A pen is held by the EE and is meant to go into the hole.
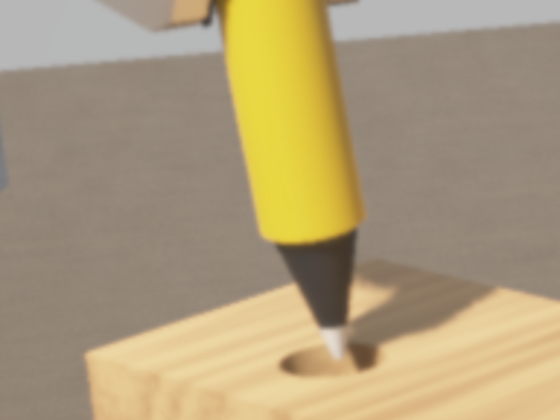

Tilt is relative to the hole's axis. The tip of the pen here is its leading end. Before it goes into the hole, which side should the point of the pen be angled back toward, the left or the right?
It should be angled back toward the left.
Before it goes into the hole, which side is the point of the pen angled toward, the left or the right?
It's angled toward the right.
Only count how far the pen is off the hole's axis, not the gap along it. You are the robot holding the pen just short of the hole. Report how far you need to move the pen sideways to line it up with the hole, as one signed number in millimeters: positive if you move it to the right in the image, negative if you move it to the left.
-1 mm
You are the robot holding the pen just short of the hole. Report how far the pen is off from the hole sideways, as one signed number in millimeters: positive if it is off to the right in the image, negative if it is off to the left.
+1 mm
